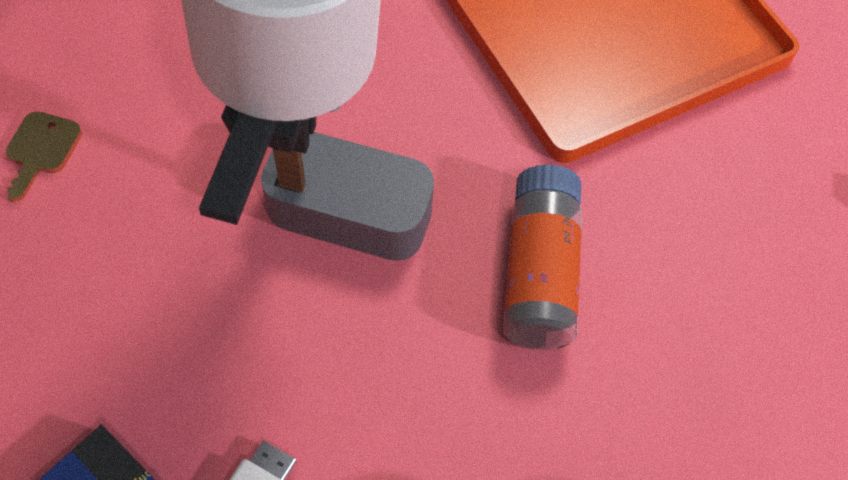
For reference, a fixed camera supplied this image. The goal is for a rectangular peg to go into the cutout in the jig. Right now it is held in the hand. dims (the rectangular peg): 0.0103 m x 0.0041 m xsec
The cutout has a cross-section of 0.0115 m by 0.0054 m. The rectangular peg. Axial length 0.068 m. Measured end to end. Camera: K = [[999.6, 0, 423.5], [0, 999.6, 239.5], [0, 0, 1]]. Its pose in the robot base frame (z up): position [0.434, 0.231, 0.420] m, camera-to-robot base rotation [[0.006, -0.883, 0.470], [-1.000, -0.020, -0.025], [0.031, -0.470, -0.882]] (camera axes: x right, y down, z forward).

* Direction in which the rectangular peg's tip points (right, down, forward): [-0.03, 0.47, 0.88]
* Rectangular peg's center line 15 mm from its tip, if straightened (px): [289, 166]
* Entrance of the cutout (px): [288, 184]
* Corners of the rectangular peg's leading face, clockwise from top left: [282, 178], [305, 184], [302, 192], [279, 186]
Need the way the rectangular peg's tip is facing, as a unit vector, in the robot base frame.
[0.00, 0.00, -1.00]
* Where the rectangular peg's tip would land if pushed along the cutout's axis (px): [293, 187]
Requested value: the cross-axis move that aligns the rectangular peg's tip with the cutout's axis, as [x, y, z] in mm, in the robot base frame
[1.7, 2.1, 0.0]
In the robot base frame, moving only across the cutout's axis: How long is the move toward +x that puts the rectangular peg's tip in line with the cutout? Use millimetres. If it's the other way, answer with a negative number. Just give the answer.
1.7
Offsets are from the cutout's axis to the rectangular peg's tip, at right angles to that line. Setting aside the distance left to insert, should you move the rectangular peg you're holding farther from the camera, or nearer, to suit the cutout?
Farther
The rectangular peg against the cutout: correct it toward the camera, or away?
away
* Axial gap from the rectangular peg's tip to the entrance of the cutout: 1.9 mm
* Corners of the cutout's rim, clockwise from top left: [277, 175], [303, 182], [299, 193], [273, 185]
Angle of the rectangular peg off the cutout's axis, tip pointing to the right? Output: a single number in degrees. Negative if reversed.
0
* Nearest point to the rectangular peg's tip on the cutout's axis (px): [288, 181]
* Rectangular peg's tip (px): [292, 185]
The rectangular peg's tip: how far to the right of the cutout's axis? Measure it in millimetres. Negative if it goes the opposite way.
1.7
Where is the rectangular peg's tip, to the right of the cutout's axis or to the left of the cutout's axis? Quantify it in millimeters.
1.7 mm right
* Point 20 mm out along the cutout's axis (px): [284, 158]
